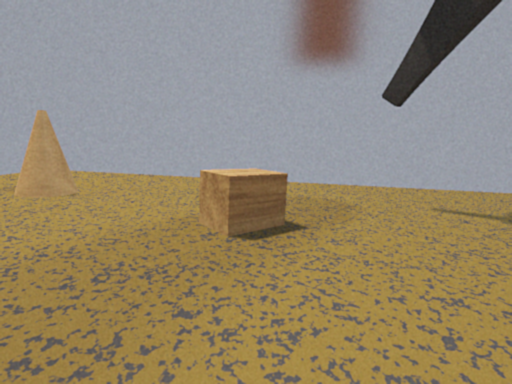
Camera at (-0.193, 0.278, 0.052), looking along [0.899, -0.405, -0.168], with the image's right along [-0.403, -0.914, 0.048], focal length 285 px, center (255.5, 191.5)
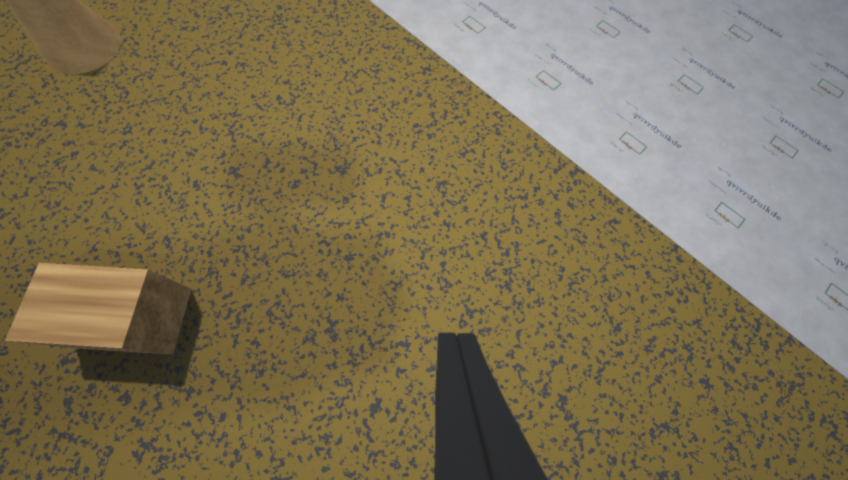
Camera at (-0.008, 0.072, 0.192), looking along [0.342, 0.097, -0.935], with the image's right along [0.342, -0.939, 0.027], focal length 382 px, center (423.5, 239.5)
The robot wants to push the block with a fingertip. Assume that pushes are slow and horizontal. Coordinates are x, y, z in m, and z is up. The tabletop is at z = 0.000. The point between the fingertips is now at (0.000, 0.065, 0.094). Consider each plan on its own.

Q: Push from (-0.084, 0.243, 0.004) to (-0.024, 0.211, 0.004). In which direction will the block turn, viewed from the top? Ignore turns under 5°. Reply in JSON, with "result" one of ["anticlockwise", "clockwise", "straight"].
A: {"result": "clockwise"}

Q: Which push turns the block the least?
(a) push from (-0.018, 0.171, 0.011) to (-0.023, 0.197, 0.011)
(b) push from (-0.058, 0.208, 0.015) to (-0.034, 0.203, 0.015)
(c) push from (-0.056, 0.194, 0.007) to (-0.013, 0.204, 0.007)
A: (a)

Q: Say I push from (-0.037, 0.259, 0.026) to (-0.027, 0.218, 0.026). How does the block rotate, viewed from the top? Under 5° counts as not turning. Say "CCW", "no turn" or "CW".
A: no turn

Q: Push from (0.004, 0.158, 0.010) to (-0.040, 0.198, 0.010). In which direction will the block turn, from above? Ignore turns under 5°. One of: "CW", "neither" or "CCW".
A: CW

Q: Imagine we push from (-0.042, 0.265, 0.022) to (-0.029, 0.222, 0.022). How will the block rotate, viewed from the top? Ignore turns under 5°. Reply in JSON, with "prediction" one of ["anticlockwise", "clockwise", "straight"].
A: {"prediction": "straight"}

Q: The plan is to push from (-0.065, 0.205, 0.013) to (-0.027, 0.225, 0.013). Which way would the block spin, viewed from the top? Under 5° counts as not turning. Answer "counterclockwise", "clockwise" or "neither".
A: clockwise

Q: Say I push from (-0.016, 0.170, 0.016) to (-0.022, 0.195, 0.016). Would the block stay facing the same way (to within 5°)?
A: Yes
